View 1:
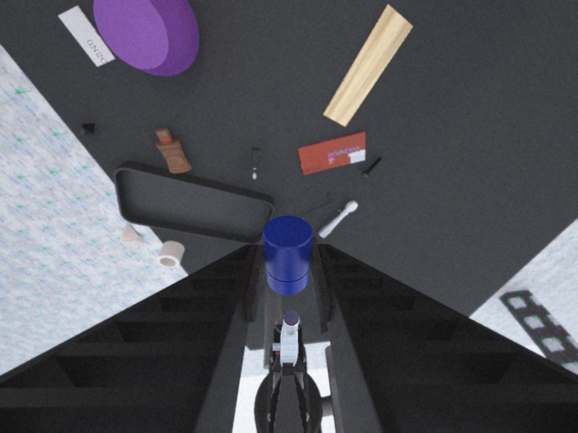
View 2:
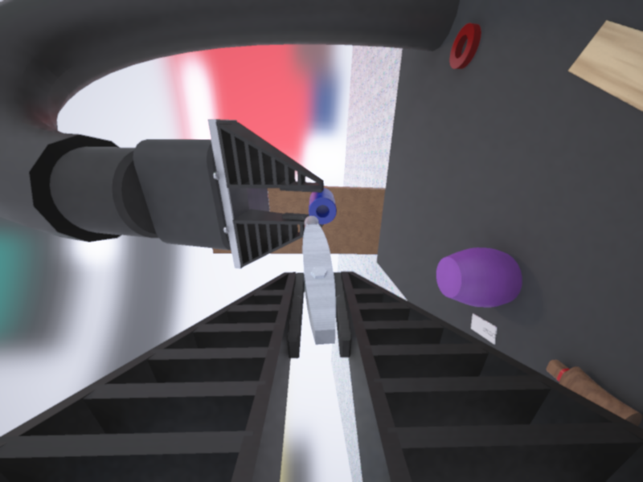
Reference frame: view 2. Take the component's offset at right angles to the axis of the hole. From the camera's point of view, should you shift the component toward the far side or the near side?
The far side
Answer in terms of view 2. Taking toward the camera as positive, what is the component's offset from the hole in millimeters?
1.4 mm
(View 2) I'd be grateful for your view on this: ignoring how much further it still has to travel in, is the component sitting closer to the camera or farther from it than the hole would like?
closer
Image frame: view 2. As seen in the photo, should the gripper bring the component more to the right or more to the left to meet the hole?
It should bring it more to the right.
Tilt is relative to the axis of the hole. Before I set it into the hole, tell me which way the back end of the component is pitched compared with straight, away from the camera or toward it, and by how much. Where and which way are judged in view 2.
Away from the camera by 2°
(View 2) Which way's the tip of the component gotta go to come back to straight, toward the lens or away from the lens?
Away
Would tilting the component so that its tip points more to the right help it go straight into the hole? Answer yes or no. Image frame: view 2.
yes
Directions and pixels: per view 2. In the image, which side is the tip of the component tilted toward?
Left
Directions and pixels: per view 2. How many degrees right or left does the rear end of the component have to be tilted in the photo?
4° left.
